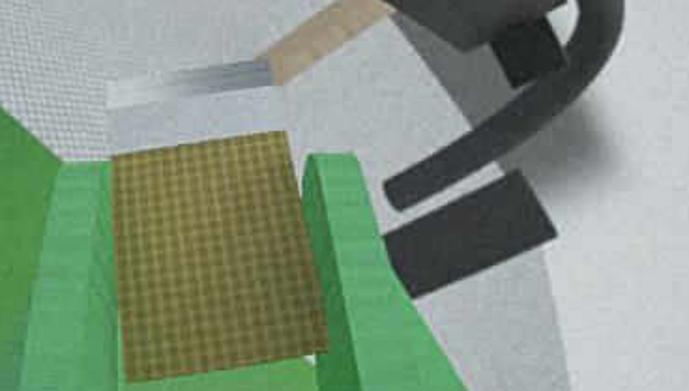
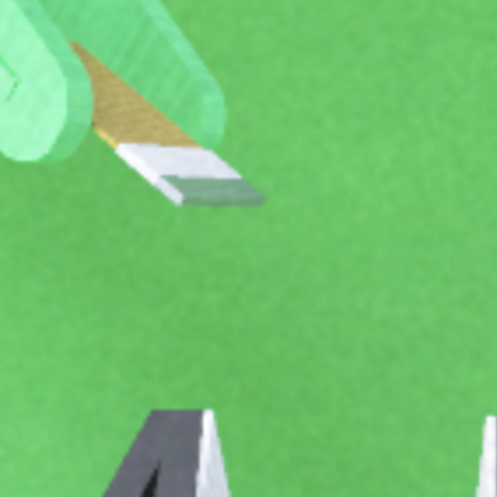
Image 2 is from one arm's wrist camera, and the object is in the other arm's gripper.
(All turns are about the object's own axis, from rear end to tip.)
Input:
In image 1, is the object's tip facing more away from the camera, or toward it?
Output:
Away

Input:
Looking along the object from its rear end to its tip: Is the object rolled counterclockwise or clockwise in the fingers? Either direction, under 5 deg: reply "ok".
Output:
ok

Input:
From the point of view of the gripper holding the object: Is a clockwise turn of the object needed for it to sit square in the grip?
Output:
Yes

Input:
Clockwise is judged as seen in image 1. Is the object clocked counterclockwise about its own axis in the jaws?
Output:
Yes
